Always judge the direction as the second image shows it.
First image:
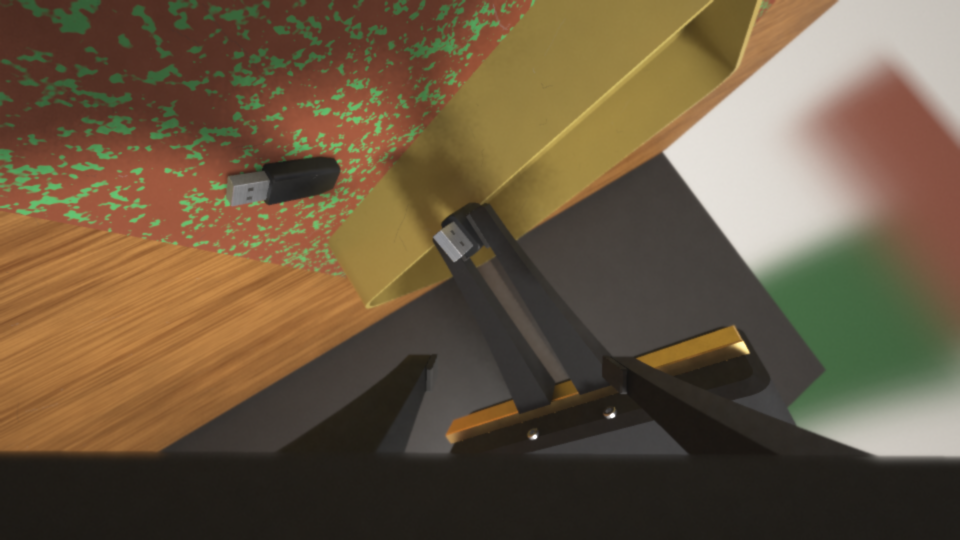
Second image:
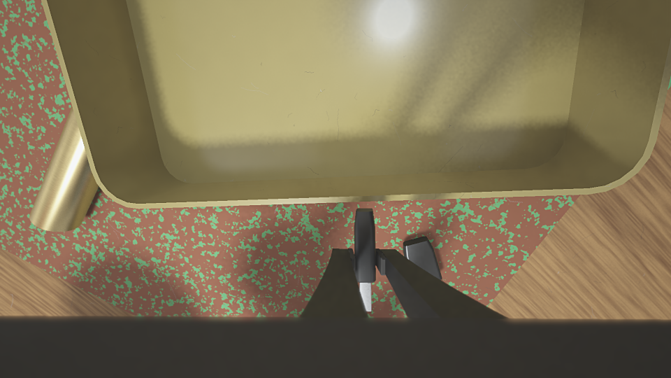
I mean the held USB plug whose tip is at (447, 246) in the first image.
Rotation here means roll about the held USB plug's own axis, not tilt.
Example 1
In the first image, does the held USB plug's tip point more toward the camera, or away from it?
toward
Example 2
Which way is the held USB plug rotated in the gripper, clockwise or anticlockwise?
clockwise
